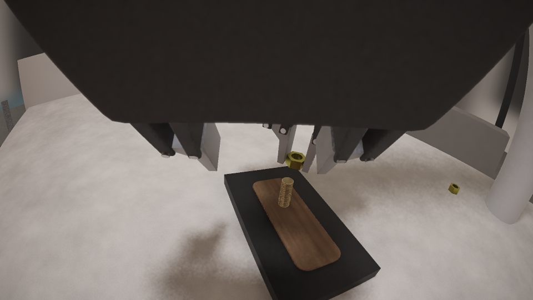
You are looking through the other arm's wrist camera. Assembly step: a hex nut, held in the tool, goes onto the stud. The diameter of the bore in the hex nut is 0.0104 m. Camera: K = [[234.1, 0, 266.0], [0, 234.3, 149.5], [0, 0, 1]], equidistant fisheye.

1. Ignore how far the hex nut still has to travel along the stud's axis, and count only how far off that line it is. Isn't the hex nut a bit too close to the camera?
No
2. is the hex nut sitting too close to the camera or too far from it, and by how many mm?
too far from the camera, 26 mm
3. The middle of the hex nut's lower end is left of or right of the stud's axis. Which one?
right
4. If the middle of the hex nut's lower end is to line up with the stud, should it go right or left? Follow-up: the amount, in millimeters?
left, 4 mm
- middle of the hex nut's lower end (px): (294,164)
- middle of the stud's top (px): (287,180)
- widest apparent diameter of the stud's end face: 12 px
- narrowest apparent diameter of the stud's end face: 7 px
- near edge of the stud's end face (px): (287,183)
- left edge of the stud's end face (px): (282,179)
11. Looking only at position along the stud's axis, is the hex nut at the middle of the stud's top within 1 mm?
yes
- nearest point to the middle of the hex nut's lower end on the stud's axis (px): (287,179)
